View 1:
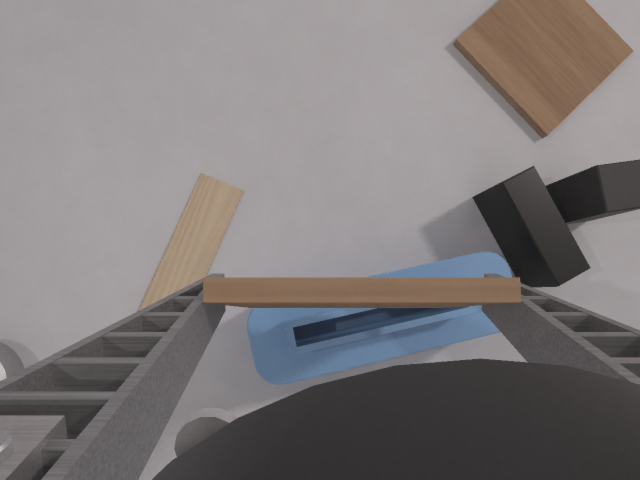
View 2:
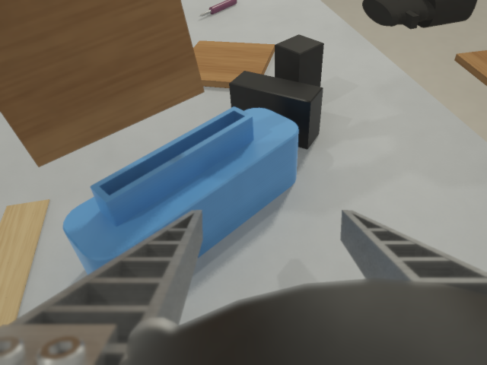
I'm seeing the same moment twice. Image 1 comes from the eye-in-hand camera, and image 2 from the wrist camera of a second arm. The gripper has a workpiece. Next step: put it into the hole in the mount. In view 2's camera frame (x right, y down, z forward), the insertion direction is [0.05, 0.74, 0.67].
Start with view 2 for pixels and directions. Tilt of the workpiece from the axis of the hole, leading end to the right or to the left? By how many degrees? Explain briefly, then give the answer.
Leading end at [125, 124]
30 mm back along its center line: [93, 53]
If it were straight, that would be at [102, 51]
The difference has a component of 9.5 px to the left
At about 3.01 px/mm, that's 9.5 / 3.01 = 3.2 mm
Its back end leans asin(3.2 / 30) = 6° that way, so its leading end points to the right
=> Right, 6 degrees
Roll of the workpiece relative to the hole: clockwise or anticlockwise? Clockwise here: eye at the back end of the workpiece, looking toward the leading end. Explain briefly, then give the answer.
Across its leading end, its midline runs from [37, 164] to [201, 90]
Matched to the hole, that would run from [43, 173] to [192, 84]
So it's rolled about 12° clockwise
=> Clockwise
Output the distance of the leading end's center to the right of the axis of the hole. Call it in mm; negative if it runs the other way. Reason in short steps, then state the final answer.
Leading end at [125, 124], hole at [178, 147]
Gap along the axis ≈ 15.3 mm
Pushed straight in, it lands at [134, 155]
Its miss has a component of 45.0 px to the left
Scale that way ≈ 2.4 px/mm
Offset = 45.0 / 2.4 = 18.8 mm
=> -18.8
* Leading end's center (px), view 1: [345, 300]
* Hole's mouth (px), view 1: [383, 316]
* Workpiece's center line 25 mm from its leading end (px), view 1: [349, 297]
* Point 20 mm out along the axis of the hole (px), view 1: [395, 319]
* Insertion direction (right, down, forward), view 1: [-0.10, 0.11, 0.99]
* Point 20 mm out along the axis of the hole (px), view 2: [170, 107]
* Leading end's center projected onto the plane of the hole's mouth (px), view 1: [339, 299]
